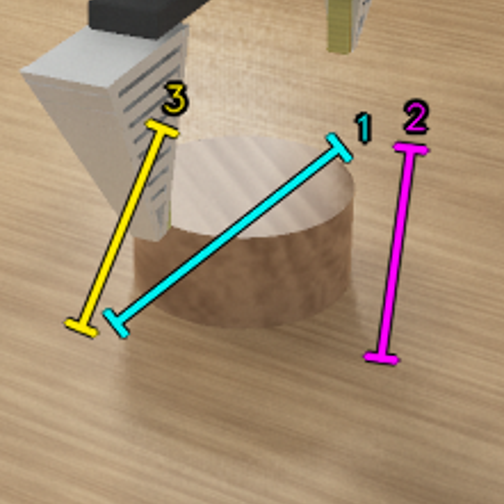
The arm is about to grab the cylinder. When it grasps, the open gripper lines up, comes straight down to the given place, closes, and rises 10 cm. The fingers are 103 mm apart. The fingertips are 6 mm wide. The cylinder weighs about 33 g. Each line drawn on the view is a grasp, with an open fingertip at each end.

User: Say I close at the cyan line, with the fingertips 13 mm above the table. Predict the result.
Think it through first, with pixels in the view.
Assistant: Open fingertips: [116, 323] and [339, 147]
Way in: clear.
The fingers overlap it by 11 mm from their tips.
Width at the pads: 53 mm
Once gripped, the pads press on it head-on.
Weight: about 33 g
Center of mass: [242, 227], 0 mm horizontally from the middle of where it's gripped
The pads can hold that.
Answer: It's held firmly, and lifts cleanly.
